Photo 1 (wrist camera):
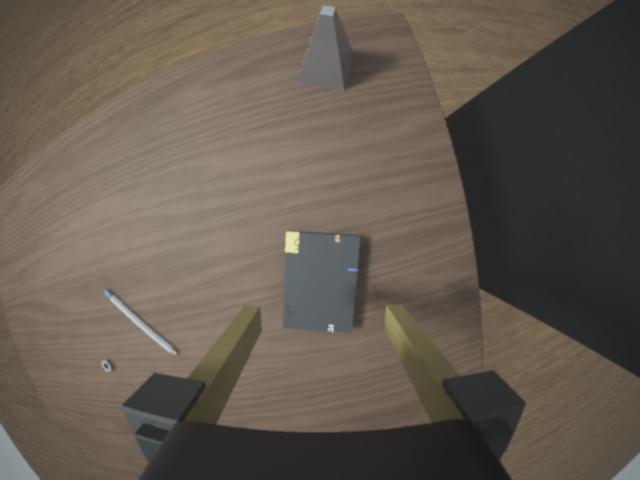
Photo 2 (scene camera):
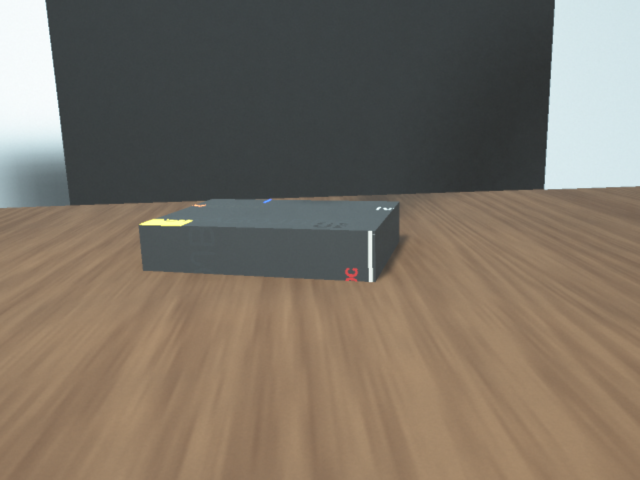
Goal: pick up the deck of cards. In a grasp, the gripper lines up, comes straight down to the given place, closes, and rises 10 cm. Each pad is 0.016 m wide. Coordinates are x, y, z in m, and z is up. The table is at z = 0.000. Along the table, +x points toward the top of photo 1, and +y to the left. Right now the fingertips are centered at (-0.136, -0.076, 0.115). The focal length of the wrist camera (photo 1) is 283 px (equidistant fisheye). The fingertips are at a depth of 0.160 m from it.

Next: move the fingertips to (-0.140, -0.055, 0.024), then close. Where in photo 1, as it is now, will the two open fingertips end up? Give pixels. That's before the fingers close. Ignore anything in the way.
(260, 284) and (341, 284)

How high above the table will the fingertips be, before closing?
0.024 m

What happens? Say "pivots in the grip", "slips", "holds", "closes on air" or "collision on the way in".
closes on air

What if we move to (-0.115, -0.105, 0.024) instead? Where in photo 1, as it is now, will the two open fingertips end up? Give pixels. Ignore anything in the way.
(315, 258) and (396, 257)

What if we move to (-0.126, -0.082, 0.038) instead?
(286, 273) and (373, 272)

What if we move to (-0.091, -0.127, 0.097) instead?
(347, 238) and (455, 237)

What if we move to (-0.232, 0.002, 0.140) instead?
(164, 440) and (260, 457)

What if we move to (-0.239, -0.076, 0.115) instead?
(273, 441) and (372, 440)

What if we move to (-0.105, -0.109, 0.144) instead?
(316, 279) and (463, 274)

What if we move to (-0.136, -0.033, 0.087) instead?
(212, 300) and (314, 303)
